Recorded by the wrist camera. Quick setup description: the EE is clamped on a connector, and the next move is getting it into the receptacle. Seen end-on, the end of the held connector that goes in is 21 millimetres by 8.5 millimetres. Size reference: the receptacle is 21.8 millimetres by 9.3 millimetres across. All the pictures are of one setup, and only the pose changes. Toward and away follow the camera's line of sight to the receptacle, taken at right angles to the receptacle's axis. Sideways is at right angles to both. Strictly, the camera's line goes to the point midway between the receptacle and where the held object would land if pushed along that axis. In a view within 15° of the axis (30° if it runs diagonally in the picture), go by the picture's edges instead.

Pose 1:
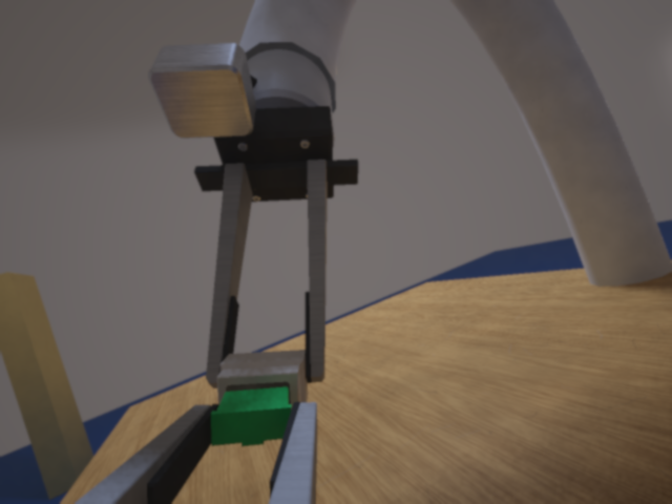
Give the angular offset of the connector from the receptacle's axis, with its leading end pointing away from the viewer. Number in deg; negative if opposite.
3
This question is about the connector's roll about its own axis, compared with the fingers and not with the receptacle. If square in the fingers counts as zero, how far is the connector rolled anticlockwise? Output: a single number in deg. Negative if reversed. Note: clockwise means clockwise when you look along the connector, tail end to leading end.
0
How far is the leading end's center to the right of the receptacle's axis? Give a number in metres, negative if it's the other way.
0.0003

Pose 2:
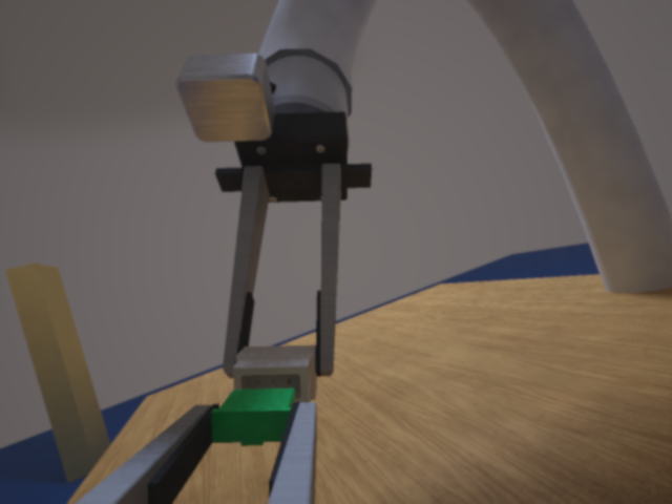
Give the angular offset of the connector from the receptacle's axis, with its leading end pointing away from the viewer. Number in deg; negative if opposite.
0
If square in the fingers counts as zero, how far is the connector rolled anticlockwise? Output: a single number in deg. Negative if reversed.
0
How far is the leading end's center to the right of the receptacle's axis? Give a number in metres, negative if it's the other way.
0.0000

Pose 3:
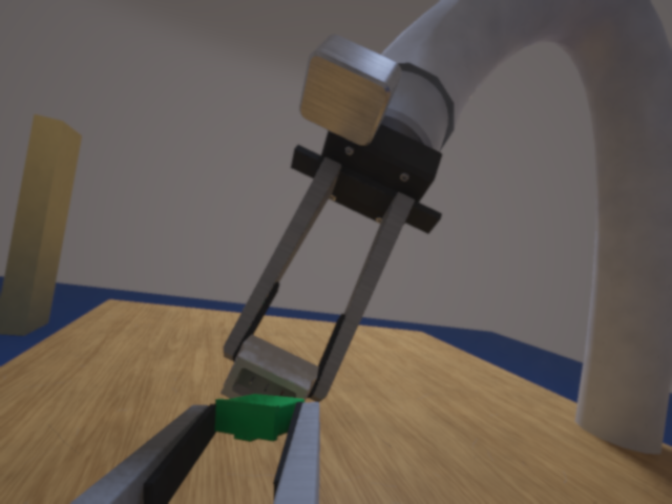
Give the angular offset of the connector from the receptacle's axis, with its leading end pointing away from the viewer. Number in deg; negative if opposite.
2
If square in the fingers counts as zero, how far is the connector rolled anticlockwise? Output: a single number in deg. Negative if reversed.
-2
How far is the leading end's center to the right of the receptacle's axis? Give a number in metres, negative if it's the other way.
0.0068

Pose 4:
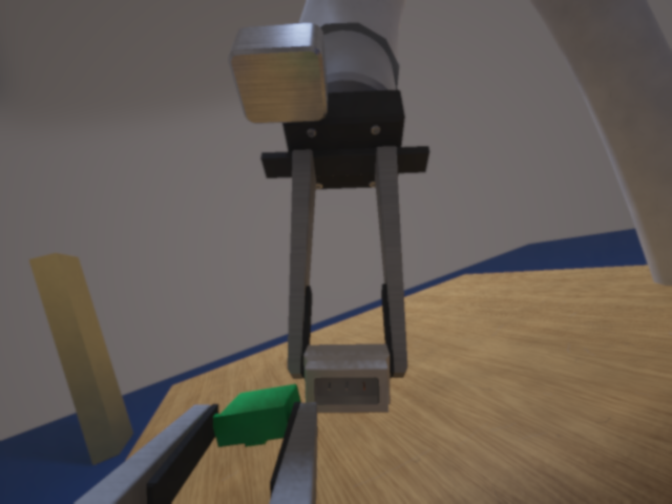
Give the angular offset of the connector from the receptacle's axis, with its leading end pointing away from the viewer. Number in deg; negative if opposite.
-2
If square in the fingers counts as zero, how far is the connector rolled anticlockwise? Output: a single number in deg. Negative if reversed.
11
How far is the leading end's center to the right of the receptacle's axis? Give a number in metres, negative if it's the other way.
-0.0236
